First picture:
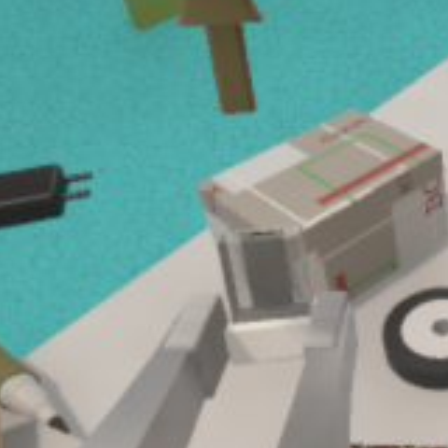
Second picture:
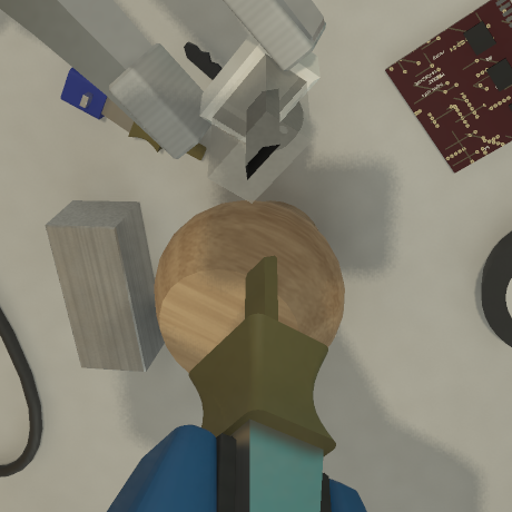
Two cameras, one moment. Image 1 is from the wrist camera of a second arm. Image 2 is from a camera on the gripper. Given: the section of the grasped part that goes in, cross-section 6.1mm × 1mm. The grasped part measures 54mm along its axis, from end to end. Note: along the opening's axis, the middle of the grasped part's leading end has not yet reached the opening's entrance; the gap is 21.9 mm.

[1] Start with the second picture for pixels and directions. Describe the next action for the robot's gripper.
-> It's lined up and straight, so guide it straight in.
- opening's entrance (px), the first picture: (260, 233)
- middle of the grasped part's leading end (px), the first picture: (238, 113)
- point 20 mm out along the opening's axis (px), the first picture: (240, 124)
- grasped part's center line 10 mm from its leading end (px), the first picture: (228, 53)
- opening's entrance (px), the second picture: (258, 159)
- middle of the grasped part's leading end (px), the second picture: (258, 267)
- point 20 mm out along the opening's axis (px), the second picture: (258, 256)
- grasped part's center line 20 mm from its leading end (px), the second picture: (257, 403)
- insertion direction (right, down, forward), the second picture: [-0.06, -0.67, 0.74]
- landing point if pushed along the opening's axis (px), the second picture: (258, 159)
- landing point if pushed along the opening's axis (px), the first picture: (260, 233)
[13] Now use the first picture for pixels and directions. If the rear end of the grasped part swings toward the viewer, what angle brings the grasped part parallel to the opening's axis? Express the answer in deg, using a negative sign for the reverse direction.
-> 0
